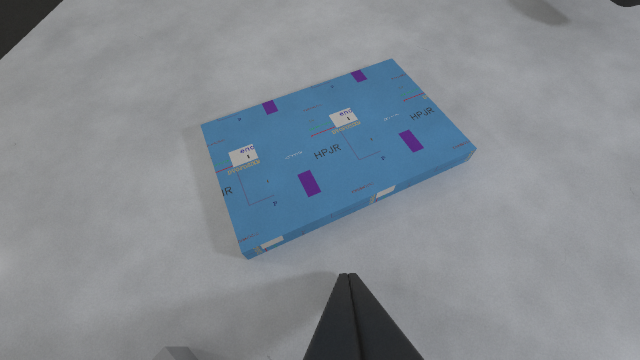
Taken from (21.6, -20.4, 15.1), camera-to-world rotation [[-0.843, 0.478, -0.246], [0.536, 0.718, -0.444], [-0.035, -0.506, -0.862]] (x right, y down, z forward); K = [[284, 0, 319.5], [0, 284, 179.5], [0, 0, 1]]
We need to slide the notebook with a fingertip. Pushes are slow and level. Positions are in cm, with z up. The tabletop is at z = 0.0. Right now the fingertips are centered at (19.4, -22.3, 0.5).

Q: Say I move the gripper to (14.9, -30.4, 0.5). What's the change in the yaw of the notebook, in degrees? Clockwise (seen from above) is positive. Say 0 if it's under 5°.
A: 0

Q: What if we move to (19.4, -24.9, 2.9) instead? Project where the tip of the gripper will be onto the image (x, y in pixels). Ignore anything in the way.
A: (317, 221)

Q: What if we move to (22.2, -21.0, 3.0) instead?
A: (311, 342)

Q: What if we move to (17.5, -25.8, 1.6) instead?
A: (341, 199)
